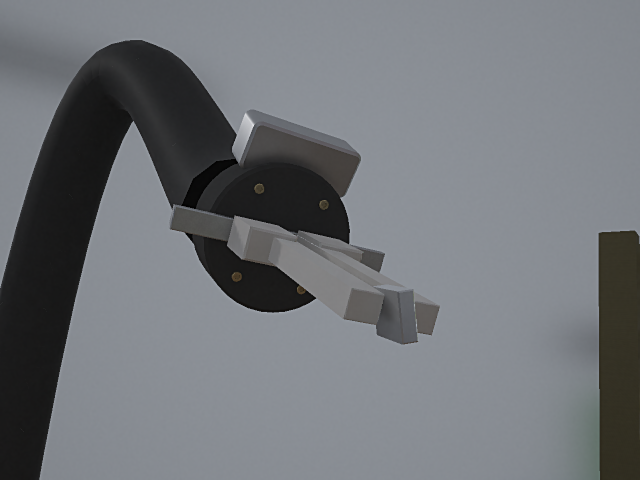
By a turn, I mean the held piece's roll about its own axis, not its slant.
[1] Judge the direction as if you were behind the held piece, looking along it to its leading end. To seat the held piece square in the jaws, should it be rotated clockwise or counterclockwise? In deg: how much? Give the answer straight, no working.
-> 18.3° counterclockwise
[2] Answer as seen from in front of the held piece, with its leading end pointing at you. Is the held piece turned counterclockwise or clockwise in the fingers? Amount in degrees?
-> 18.3° counterclockwise
